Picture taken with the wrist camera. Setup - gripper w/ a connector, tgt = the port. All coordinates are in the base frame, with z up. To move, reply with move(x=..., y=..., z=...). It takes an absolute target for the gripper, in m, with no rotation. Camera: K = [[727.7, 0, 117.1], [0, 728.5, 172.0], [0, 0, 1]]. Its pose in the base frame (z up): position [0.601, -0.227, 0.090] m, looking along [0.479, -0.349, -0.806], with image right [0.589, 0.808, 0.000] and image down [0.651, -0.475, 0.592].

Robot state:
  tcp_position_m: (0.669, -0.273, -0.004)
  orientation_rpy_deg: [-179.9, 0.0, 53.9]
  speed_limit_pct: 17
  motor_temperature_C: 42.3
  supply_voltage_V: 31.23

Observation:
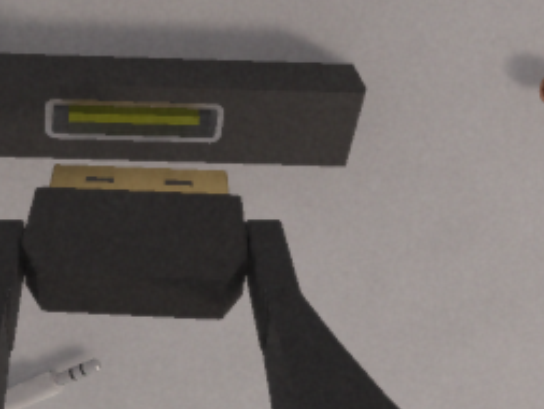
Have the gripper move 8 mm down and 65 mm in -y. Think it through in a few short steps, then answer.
Now at (0.669, -0.273, -0.004)
Move by (0.000, -0.065, -0.008)
x: 0.669 + 0.000 = 0.669
y: -0.273 - 0.065 = -0.338
z: -0.004 - 0.008 = -0.012
Answer: move(x=0.669, y=-0.338, z=-0.012)
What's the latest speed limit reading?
17%
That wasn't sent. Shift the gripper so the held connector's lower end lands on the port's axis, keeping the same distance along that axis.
move(x=0.664, y=-0.271, z=-0.004)
